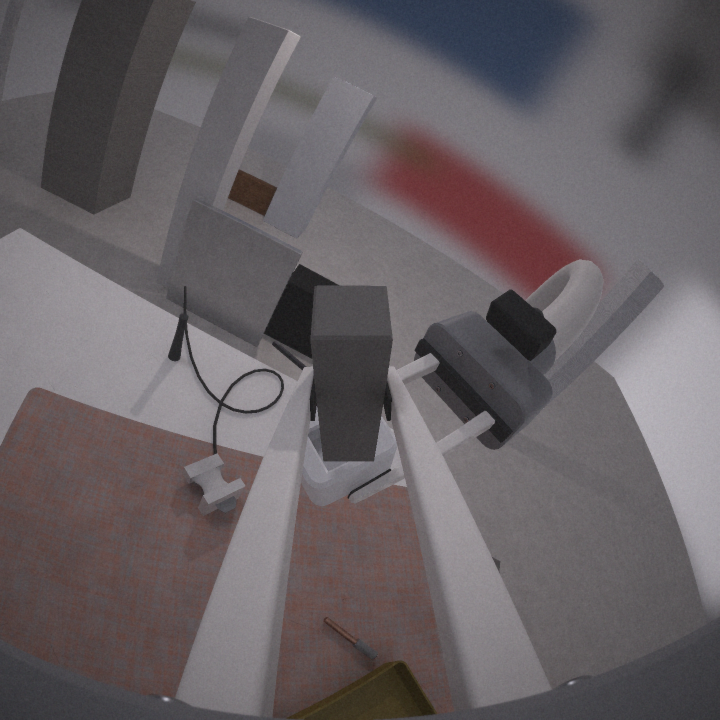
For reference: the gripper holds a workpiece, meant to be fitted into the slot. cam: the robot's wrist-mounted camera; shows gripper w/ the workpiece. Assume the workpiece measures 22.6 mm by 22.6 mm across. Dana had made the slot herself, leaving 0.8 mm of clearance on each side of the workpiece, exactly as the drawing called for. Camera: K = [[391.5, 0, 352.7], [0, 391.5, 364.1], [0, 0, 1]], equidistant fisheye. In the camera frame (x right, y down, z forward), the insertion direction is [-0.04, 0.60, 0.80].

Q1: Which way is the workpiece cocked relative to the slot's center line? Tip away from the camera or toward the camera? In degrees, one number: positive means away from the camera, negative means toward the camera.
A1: -1
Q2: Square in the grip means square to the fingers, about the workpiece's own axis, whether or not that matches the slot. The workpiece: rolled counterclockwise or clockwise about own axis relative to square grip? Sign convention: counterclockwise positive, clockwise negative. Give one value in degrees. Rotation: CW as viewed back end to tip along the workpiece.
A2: 0
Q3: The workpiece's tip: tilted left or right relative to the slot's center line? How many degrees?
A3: right, 1°
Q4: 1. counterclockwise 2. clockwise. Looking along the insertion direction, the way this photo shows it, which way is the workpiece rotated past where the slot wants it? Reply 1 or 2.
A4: 2
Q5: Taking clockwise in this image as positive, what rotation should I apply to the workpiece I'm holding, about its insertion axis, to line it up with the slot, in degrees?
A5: -29°
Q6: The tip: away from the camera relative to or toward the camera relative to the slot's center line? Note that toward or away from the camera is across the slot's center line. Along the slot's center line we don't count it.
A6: toward
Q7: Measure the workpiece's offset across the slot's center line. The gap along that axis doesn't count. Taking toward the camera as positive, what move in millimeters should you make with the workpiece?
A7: -8.9 mm
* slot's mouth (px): [337, 441]
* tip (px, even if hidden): [348, 440]
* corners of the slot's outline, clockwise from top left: [306, 432], [346, 413], [369, 449], [328, 470]
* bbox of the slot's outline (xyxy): [306, 413, 369, 470]
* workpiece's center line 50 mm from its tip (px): [349, 375]
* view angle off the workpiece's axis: 27°
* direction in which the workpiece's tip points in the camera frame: [-0.02, 0.62, 0.79]
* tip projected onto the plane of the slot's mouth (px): [347, 457]
